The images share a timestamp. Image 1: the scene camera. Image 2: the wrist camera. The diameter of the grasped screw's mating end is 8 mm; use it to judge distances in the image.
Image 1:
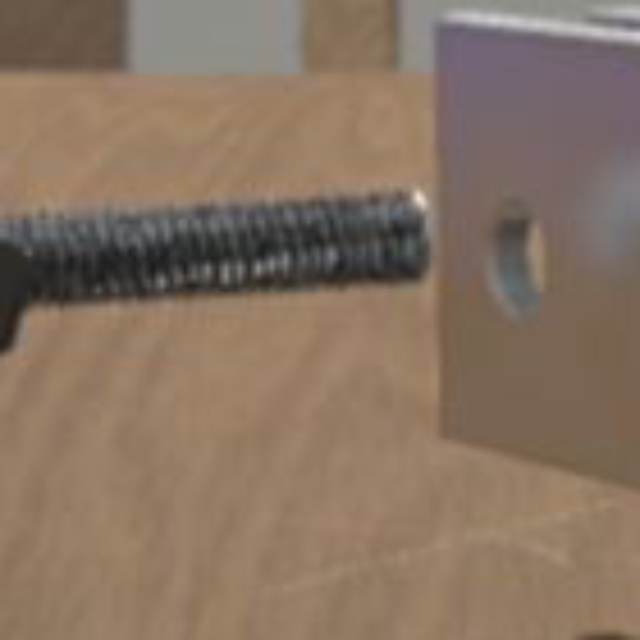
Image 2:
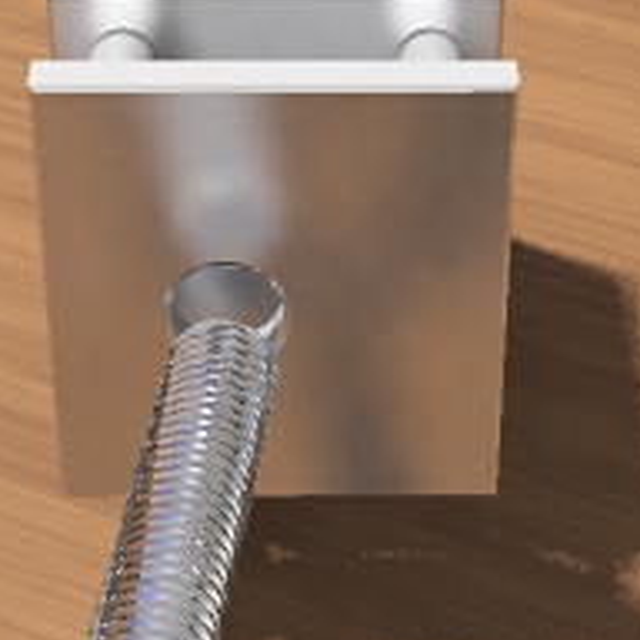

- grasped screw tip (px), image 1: [415, 237]
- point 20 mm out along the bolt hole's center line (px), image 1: [299, 273]

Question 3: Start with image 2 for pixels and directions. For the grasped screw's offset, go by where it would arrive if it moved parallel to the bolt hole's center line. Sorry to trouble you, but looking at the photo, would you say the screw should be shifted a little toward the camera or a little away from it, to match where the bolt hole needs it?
away

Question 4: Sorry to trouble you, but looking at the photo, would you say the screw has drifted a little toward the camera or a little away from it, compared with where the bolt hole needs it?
toward
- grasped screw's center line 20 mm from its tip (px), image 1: [183, 252]
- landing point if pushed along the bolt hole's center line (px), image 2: [227, 292]
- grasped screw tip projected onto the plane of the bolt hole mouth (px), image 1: [514, 231]

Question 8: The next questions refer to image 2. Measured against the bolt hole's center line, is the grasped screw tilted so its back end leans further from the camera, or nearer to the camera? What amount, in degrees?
further, 1°

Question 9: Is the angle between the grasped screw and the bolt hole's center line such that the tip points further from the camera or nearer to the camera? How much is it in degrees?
nearer, 1°
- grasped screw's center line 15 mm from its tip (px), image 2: [192, 490]

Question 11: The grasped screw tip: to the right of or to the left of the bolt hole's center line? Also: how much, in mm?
0.0 mm

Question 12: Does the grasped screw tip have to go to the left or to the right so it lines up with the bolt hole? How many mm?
0.0 mm
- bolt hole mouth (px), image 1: [514, 258]
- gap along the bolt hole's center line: 9.4 mm
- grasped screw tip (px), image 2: [224, 363]
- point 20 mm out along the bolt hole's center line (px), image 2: [219, 477]
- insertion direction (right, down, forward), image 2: [-0.01, -0.63, 0.78]
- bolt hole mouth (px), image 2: [226, 317]
